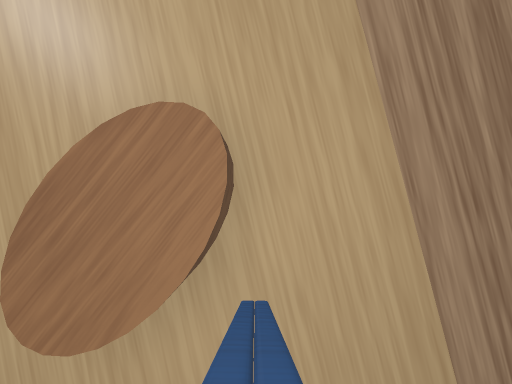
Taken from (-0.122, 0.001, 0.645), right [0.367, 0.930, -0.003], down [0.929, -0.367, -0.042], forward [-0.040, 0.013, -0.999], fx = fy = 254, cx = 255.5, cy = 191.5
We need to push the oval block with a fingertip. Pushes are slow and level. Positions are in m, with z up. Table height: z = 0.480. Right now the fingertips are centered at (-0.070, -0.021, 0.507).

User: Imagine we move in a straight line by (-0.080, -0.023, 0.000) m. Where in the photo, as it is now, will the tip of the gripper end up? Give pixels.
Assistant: (161, 183)

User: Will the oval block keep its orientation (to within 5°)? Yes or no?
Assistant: No

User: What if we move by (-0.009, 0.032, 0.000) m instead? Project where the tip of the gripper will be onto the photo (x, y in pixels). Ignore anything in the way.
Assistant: (303, 269)

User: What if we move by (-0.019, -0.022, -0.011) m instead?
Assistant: (207, 283)
